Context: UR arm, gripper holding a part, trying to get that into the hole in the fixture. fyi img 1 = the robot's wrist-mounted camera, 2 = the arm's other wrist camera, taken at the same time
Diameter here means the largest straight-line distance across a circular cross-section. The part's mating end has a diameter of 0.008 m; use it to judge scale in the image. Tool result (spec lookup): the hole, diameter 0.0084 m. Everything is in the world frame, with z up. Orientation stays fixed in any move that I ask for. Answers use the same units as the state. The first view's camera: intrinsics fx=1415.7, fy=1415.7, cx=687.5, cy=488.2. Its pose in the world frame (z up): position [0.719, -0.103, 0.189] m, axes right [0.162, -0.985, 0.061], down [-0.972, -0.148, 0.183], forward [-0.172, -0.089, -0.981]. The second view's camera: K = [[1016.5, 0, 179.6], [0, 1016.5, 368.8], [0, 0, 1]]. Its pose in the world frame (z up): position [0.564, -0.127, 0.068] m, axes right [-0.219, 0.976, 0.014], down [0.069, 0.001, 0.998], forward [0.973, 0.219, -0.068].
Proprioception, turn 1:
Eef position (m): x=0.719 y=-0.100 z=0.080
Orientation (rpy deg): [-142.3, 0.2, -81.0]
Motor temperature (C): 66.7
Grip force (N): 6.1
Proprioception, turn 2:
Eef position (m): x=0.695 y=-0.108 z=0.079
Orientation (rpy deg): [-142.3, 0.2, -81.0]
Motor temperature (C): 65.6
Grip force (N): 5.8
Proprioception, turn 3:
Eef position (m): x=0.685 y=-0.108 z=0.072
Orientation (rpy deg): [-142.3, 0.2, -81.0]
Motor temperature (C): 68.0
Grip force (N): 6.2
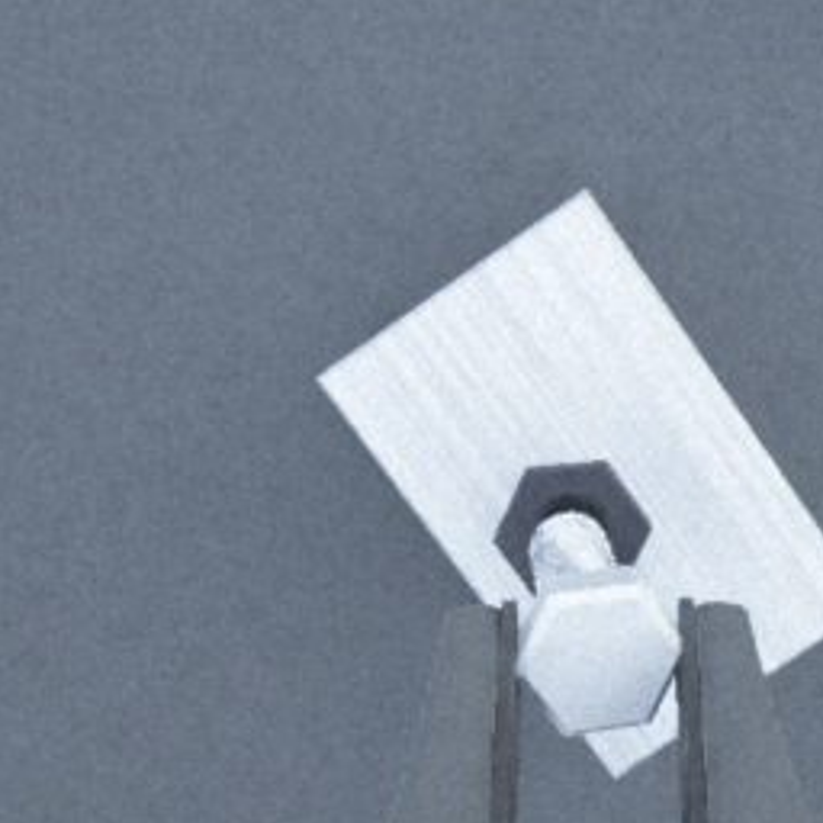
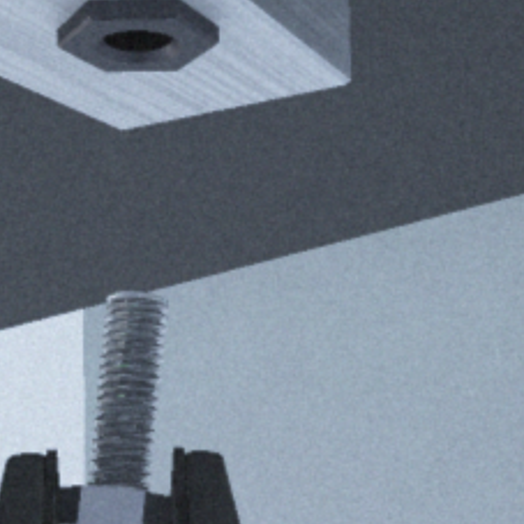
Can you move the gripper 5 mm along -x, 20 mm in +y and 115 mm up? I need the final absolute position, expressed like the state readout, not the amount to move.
x=0.680 y=-0.088 z=0.187

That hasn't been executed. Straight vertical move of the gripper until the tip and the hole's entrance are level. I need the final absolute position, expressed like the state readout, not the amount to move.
x=0.685 y=-0.108 z=0.042

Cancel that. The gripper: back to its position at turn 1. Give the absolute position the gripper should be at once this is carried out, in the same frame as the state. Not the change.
x=0.719 y=-0.100 z=0.080
